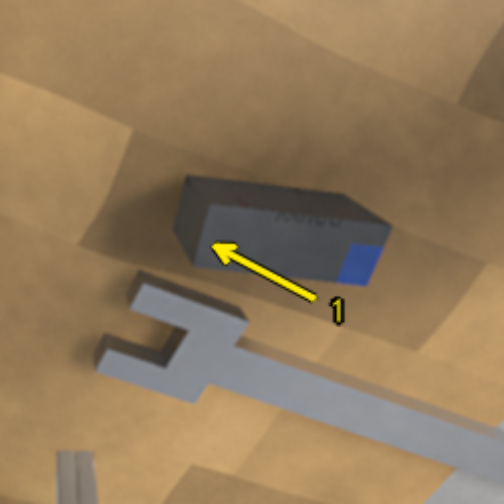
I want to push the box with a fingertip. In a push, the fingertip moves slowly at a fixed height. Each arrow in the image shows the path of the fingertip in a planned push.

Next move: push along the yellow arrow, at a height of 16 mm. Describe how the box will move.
It slides, and turns clockwise by about 10° (seen from above).
